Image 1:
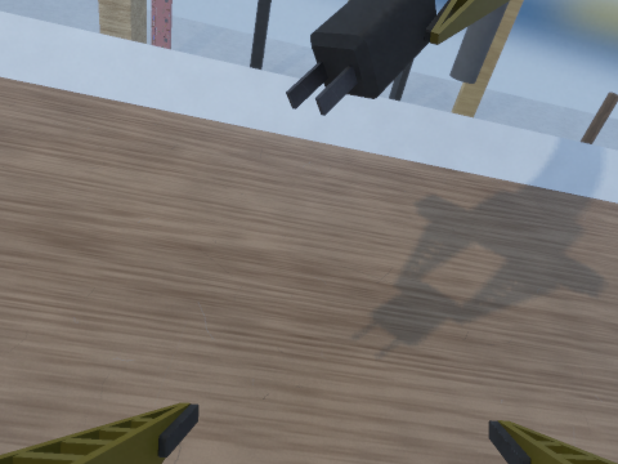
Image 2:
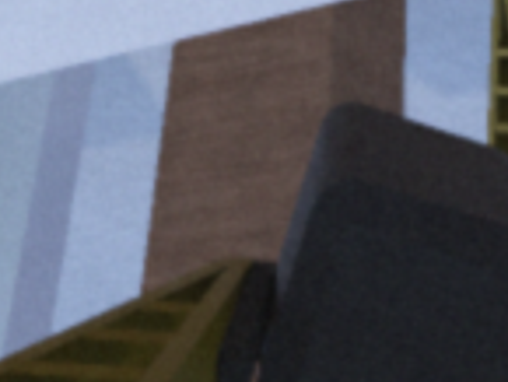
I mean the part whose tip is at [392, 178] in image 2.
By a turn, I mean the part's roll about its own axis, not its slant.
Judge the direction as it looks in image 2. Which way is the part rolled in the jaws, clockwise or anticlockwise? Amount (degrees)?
clockwise, 16°
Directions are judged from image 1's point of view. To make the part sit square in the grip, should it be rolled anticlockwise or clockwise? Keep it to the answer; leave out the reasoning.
clockwise
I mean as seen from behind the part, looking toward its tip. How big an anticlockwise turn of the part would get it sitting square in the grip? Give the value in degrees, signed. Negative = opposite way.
16
